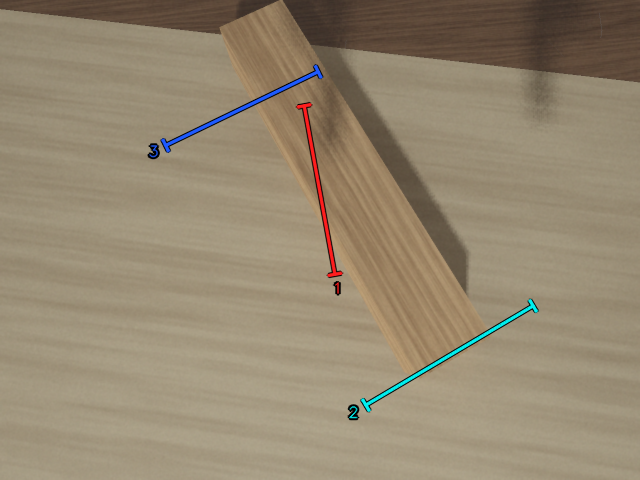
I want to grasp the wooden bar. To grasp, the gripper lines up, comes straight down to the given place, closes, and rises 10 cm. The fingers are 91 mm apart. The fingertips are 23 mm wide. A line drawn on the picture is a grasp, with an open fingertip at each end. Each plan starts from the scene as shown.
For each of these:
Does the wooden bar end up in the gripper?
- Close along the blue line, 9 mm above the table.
Yes.
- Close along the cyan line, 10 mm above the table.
Yes.
